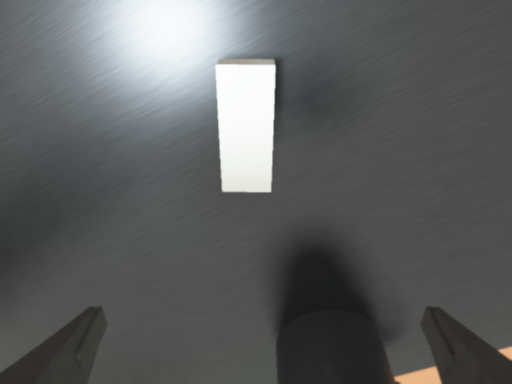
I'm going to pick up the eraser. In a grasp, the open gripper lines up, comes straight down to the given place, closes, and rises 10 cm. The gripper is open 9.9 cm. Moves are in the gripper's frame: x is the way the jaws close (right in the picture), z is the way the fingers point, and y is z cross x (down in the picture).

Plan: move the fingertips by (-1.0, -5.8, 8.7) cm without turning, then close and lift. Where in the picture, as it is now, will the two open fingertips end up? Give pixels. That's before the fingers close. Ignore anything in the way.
(126, 66) and (352, 63)

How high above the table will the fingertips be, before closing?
0.2 cm

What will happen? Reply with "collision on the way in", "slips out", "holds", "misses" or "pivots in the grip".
holds

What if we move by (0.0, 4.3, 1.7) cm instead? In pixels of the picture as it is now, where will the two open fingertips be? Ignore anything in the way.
(145, 351) and (382, 352)

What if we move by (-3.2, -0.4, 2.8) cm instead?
(46, 246) and (308, 246)

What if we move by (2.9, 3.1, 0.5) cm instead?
(207, 360) and (479, 361)

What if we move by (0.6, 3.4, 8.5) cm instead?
(185, 233) and (360, 233)

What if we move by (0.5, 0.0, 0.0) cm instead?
(120, 315) and (438, 315)

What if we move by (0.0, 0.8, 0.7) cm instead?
(118, 316) and (409, 316)

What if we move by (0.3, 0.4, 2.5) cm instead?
(139, 268) and (401, 267)
